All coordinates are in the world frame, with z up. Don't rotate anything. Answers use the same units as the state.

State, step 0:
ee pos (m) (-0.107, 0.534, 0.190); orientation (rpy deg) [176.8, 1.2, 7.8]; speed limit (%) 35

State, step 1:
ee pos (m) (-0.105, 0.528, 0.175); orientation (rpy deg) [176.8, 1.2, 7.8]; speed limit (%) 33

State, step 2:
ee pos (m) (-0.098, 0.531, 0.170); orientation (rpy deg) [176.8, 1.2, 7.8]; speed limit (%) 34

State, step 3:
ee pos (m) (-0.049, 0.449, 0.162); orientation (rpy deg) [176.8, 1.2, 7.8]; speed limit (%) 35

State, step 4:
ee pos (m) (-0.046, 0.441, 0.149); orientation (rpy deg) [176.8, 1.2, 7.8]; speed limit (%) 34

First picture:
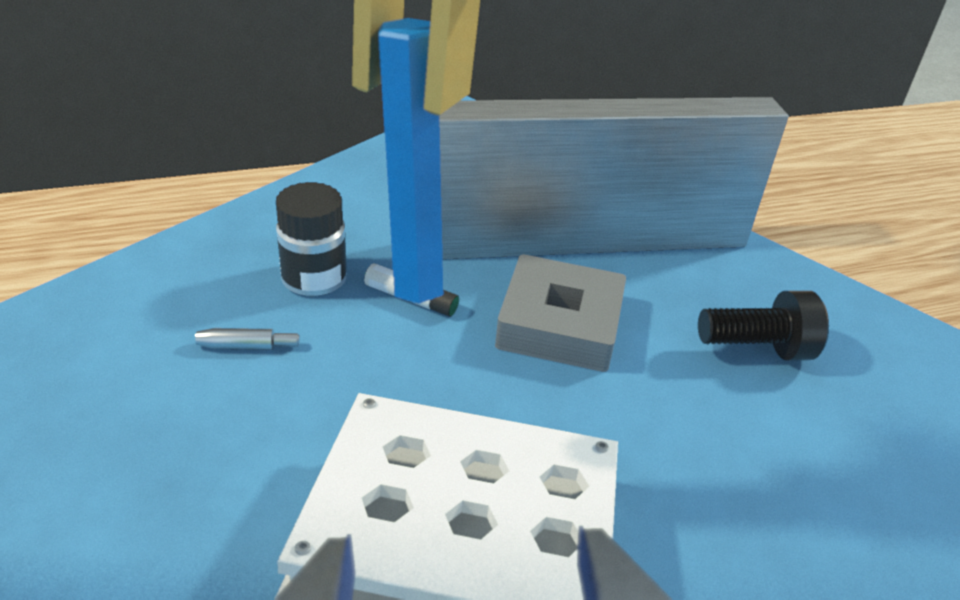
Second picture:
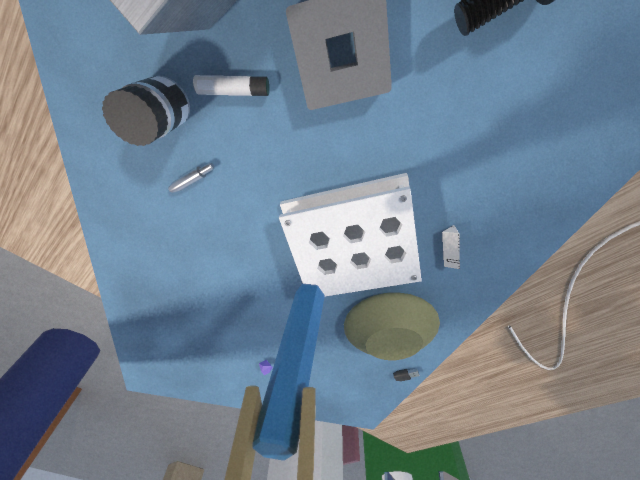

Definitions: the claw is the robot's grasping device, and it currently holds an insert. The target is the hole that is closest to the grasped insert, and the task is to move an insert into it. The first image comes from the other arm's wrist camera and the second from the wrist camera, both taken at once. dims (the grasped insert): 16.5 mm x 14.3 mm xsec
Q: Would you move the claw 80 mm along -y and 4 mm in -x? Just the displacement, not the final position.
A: (-0.004, -0.080, 0.000)
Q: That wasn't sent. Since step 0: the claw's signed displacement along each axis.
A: (0.061, -0.093, -0.041)
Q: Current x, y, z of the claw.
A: (-0.046, 0.441, 0.149)
